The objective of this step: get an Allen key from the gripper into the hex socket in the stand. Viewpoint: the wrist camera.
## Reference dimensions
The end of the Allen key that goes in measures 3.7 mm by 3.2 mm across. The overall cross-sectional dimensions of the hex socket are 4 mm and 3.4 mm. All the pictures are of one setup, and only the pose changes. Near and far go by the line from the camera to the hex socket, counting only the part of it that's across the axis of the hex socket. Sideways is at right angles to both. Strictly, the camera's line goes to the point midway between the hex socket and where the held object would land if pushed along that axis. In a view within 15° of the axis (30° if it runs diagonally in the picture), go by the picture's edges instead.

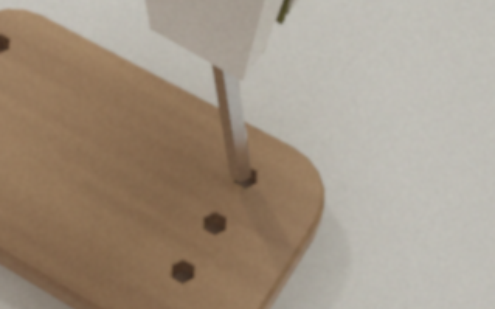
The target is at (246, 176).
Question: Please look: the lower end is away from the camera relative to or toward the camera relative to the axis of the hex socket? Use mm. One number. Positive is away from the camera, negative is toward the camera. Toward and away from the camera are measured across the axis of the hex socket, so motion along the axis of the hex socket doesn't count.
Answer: -1
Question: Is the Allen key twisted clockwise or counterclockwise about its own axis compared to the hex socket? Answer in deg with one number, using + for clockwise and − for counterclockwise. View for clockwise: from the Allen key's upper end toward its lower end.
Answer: 0
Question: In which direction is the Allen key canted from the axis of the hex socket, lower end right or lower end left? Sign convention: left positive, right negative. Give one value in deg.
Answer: -7
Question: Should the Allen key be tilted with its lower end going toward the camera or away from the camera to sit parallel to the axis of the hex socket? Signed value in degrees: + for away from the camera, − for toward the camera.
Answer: 5

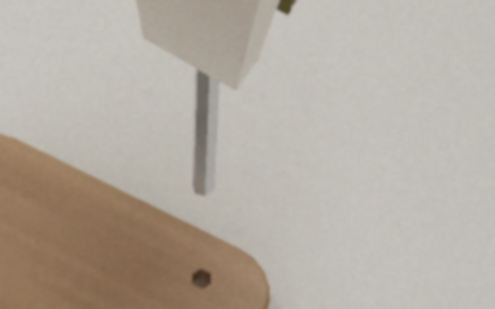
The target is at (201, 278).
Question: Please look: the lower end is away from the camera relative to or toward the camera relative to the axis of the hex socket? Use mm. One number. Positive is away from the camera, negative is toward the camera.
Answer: 2
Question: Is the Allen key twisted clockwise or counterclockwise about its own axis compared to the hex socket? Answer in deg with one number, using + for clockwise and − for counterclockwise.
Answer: -7
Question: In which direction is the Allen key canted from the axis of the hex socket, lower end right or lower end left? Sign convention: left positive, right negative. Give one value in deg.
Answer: 0
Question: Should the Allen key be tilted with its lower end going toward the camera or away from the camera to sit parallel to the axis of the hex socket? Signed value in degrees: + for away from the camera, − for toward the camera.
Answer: 9

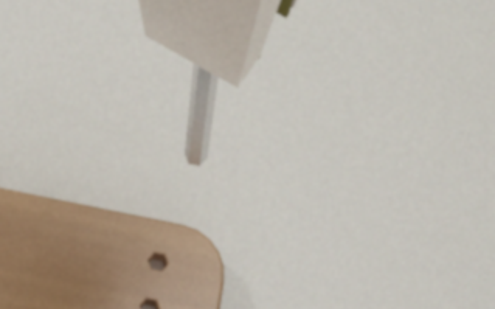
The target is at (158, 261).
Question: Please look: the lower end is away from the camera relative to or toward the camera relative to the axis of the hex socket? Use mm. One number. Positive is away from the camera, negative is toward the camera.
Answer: 2
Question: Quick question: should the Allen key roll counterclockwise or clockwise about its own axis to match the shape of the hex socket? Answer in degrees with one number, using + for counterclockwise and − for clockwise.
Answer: 3
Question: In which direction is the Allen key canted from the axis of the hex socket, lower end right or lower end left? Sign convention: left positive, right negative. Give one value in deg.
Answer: -6
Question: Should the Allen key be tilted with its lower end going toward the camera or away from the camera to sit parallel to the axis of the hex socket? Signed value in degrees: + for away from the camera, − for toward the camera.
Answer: 2

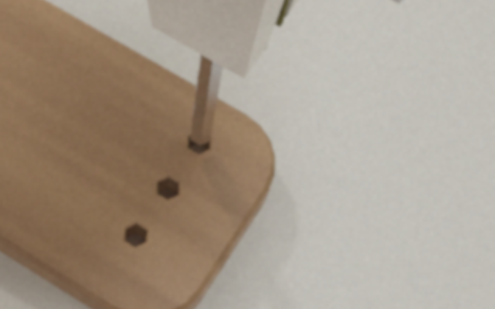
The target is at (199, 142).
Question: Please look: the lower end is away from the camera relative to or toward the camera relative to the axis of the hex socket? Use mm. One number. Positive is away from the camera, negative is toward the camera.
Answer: 0
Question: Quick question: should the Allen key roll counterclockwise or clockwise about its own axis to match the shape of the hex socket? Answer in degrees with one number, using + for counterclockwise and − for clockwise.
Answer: 0
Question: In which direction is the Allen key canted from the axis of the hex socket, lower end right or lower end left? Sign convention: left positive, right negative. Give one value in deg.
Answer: 0
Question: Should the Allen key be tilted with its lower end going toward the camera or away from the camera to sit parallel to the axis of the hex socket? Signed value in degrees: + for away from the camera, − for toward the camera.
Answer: 0

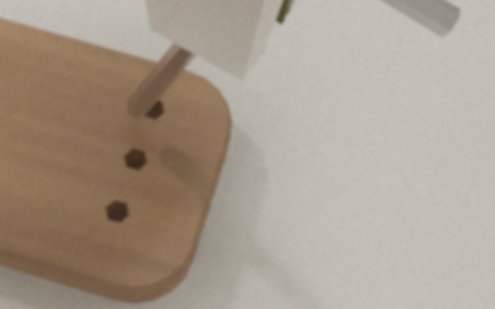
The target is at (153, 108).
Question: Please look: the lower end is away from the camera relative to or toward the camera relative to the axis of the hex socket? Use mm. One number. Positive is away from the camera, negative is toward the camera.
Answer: -3
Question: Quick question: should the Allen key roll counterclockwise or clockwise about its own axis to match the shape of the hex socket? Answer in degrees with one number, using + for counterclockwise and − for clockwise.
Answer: 8
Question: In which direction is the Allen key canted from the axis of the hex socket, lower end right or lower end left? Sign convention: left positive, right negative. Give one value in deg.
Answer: 15
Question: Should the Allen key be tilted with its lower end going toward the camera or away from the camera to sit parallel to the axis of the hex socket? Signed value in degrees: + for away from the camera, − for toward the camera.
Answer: -6

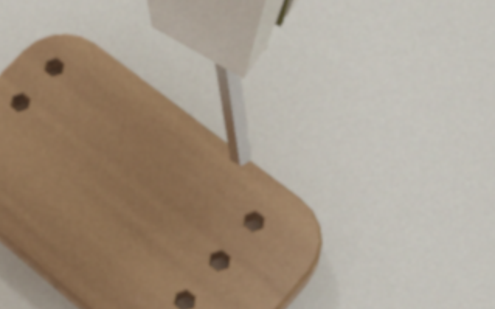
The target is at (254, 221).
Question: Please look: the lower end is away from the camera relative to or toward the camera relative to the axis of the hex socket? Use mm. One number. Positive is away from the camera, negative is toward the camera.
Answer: 2
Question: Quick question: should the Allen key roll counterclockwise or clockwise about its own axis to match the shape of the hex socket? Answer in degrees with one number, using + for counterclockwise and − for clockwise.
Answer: -9
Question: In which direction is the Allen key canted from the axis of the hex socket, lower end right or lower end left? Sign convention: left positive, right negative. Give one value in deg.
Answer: -5
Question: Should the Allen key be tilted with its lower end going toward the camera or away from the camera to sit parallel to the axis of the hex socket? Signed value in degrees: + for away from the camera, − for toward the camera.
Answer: 7

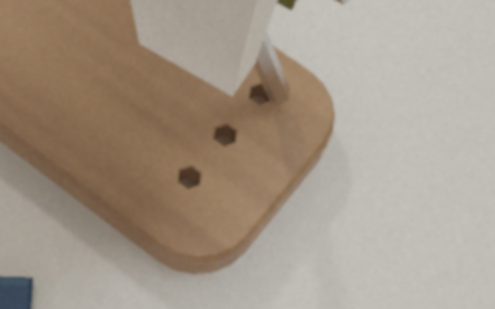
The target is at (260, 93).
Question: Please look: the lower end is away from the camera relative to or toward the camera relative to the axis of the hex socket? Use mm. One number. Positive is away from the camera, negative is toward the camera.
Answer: 0
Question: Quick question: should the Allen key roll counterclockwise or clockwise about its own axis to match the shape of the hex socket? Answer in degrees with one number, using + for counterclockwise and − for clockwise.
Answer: 2
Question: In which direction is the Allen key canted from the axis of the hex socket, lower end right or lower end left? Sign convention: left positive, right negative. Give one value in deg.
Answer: -14
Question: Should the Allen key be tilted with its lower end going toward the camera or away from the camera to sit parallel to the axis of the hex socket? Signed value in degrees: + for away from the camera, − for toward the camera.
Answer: -10

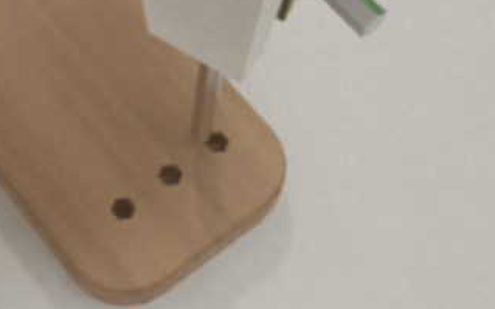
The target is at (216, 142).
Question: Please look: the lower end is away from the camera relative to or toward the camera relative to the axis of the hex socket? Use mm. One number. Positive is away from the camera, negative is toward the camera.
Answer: 0
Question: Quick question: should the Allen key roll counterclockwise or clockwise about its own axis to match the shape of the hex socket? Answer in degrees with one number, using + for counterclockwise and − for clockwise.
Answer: -2
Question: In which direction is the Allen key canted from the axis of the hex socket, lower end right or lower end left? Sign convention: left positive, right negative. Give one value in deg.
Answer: 0
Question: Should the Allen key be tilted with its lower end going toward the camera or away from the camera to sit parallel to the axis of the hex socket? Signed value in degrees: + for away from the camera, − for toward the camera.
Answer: 0
